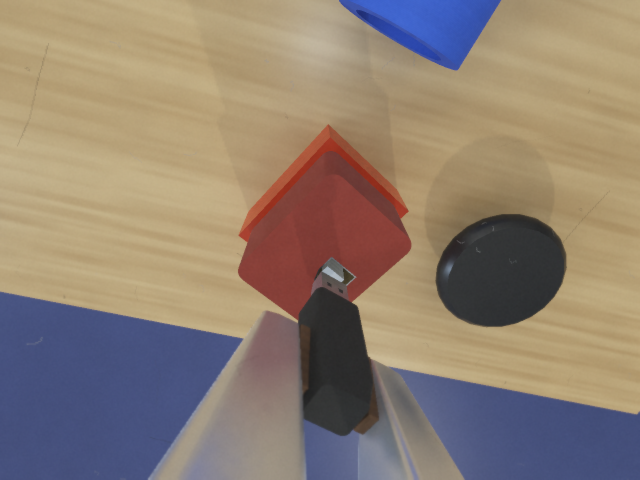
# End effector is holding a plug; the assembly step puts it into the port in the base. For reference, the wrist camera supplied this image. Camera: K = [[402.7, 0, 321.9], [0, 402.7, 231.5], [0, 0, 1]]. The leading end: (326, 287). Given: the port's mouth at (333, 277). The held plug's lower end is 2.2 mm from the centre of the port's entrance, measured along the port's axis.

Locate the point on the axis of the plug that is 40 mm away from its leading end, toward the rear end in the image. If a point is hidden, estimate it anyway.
(334, 395)
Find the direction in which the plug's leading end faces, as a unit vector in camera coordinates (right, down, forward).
[-0.02, -0.35, 0.94]
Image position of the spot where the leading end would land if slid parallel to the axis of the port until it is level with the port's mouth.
(326, 283)
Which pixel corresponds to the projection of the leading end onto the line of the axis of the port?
(333, 281)
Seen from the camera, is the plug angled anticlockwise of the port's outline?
Yes
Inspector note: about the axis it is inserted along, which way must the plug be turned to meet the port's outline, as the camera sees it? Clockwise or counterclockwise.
clockwise
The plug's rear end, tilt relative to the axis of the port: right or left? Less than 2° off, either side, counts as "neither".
neither
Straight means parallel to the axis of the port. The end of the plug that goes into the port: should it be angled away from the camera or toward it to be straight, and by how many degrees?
Toward the camera, 4°
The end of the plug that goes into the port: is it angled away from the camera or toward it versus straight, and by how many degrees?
Away from the camera, 4°
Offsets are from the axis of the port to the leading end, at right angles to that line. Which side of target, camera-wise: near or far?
Far.
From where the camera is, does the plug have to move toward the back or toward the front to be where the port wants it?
front
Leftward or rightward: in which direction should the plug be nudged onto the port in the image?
Rightward
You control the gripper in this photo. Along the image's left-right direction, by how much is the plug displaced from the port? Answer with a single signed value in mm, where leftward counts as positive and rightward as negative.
+1.9 mm
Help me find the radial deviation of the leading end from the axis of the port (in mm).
2.7 mm
